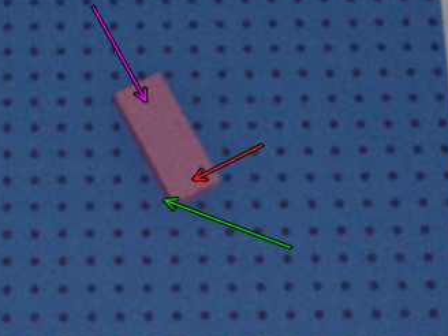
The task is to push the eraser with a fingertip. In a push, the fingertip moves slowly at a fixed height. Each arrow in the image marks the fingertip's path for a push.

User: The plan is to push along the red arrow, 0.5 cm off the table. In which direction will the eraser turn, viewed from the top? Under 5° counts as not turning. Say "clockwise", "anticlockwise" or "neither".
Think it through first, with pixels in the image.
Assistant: The push goes from (261, 145) to (194, 179).
In the image, it goes mostly left.
The center of mass is at (165, 140).
The push's line passes below the center of mass.
Pushing left, below the center of mass, turns it clockwise.
Answer: clockwise
